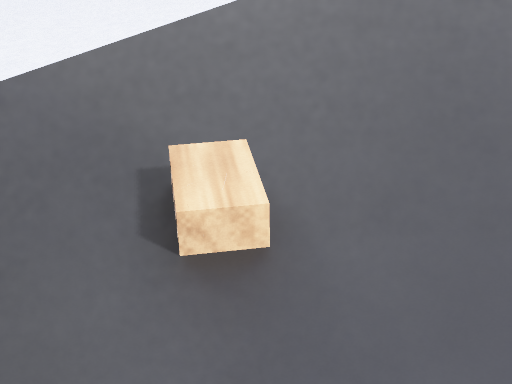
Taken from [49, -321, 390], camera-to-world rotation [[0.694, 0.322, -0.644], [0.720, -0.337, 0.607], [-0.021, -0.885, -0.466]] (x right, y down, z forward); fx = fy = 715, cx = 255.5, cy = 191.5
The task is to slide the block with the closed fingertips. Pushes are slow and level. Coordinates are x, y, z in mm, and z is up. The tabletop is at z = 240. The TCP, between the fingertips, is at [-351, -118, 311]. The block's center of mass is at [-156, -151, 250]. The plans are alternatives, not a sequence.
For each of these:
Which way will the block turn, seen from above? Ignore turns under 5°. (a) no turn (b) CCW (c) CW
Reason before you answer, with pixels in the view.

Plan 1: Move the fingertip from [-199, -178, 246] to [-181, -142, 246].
Center of mass: [215, 192]
Path: [106, 189] to [195, 175]
Looking along the push, its line passes 27 mm left of the center of mass.
Pushing on the left turns it clockwise.
Answer: c

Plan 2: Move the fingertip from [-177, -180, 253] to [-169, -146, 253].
Center of mass: [215, 192]
Path: [130, 193] to [205, 172]
Looking along the push, its line passes 14 mm left of the center of mass.
Pushing on the left turns it clockwise.
Answer: c

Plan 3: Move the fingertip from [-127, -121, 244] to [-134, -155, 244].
Center of mass: [215, 192]
Path: [314, 201] to [244, 226]
Looking along the push, its line passes 22 mm left of the center of mass.
Pushing on the left turns it clockwise.
Answer: c

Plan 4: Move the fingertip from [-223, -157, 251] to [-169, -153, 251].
Center of mass: [215, 192]
Path: [113, 149] to [192, 182]
Looking along the push, its line passes 1 mm right of the center of mass.
The fingertip meets that side 50° from head-on, so it slides along it, and the force ends up left of the center of mass.
That turns it clockwise.
Answer: c
